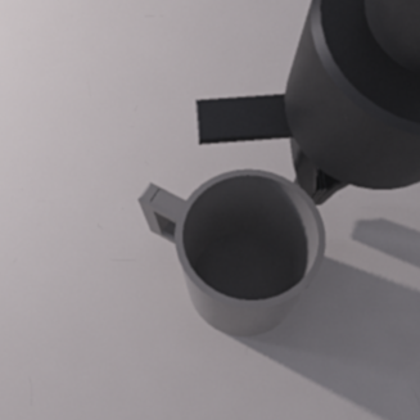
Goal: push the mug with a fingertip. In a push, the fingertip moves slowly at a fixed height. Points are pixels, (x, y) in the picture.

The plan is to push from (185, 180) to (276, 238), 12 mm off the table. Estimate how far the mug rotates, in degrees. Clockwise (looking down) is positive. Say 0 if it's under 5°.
46

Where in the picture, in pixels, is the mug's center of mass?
(236, 258)

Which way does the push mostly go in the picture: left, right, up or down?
right
